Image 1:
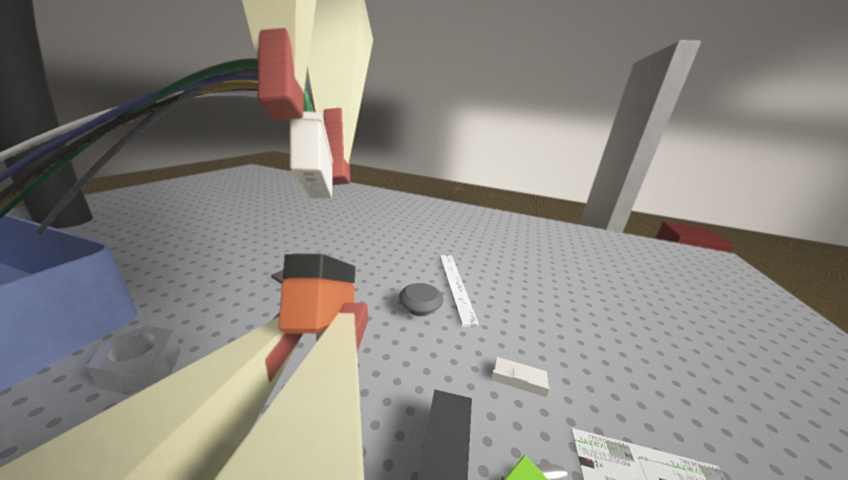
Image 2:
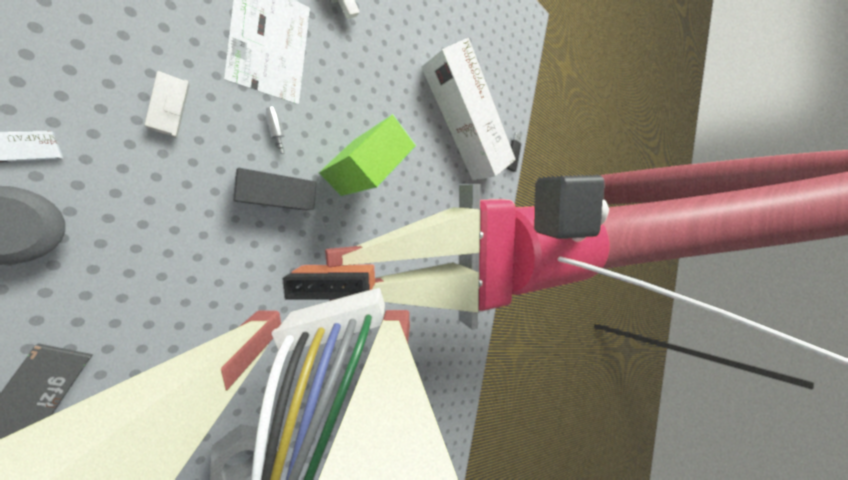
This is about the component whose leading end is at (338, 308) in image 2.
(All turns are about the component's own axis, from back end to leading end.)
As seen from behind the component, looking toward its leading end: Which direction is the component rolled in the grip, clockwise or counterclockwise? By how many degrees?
13 degrees counterclockwise

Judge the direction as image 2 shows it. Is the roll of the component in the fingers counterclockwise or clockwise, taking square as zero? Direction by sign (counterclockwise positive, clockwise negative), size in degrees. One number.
+13

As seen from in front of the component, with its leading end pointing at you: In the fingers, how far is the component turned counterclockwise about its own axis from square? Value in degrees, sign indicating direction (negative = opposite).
-13
